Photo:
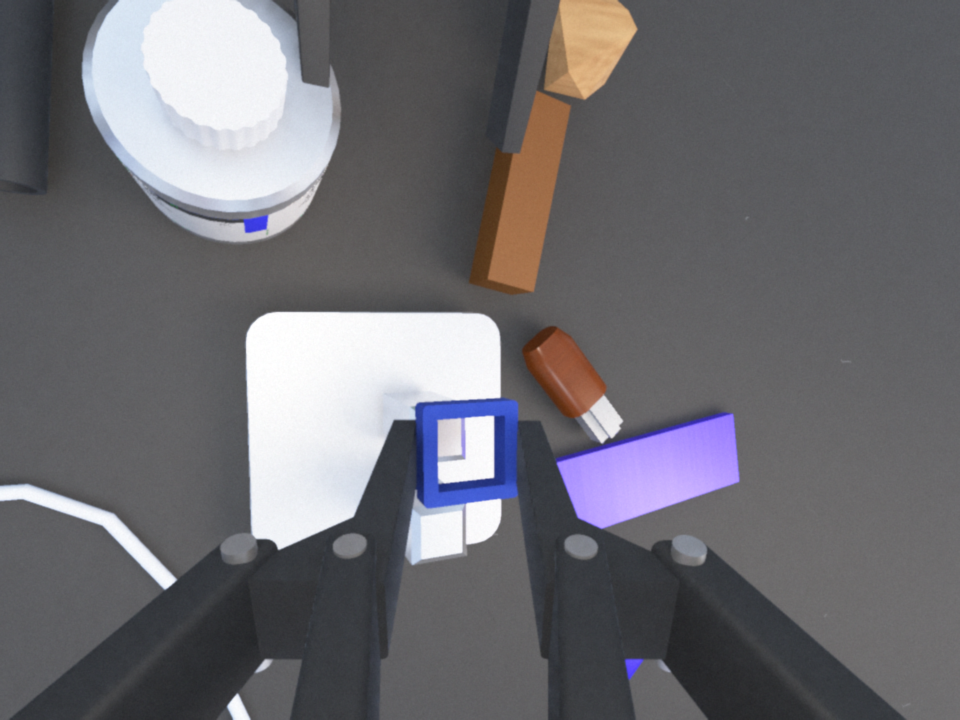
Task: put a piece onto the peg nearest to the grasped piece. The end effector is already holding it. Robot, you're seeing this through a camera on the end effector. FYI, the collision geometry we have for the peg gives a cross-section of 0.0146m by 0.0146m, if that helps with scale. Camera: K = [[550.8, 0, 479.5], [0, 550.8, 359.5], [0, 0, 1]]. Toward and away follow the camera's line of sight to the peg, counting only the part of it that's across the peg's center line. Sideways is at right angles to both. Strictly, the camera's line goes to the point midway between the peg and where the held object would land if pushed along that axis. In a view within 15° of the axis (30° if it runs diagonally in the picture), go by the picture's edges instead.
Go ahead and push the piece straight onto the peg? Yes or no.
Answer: Yes. It's lined up and straight, so slide it straight on.
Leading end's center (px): (462, 447)
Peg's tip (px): (440, 435)
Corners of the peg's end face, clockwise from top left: (419, 415), (460, 412), (461, 454), (420, 458)
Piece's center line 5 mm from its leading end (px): (470, 451)
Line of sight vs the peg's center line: 21°
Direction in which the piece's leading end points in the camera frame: [-0.37, -0.05, 0.93]
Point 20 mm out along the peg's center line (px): (470, 451)
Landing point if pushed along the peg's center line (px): (440, 435)
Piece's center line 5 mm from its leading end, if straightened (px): (470, 451)
